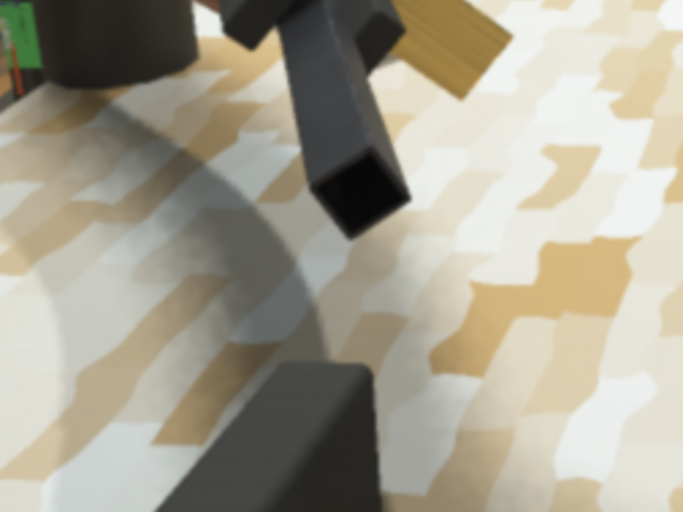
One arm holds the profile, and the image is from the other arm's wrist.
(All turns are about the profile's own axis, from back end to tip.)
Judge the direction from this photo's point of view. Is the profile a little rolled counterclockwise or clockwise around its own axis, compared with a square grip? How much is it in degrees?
19.0° clockwise
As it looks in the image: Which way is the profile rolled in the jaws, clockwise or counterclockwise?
Clockwise
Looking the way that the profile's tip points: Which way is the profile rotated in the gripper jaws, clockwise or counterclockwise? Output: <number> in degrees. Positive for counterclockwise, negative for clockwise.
19.0
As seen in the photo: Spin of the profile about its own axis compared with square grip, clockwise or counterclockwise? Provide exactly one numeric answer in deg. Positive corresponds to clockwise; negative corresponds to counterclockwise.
19.0
